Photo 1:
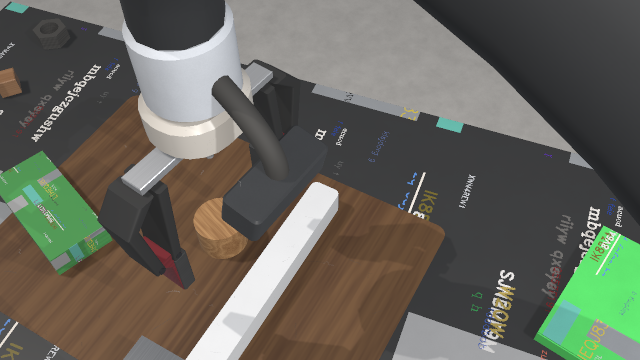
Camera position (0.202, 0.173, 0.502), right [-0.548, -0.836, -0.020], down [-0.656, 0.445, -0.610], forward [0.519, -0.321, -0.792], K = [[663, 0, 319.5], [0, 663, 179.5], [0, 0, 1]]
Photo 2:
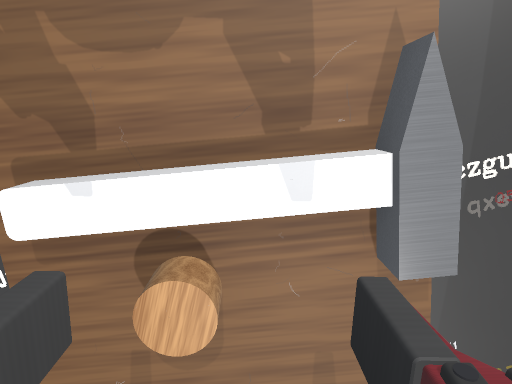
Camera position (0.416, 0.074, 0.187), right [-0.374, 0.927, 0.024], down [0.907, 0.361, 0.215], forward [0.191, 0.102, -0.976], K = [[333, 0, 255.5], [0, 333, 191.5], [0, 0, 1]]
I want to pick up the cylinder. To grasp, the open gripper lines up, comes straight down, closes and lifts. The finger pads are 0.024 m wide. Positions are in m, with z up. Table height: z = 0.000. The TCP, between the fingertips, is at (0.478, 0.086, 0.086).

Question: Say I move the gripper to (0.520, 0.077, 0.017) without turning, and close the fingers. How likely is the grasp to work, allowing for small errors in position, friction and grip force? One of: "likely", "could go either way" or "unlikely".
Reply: likely

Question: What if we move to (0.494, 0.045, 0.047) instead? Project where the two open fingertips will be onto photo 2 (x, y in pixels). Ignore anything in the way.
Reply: (14, 258) and (230, 262)

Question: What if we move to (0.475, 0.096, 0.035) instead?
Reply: (146, 249) and (341, 253)

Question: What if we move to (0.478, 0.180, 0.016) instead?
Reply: (297, 293) and (462, 296)

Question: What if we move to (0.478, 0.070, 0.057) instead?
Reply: (67, 256) and (297, 260)
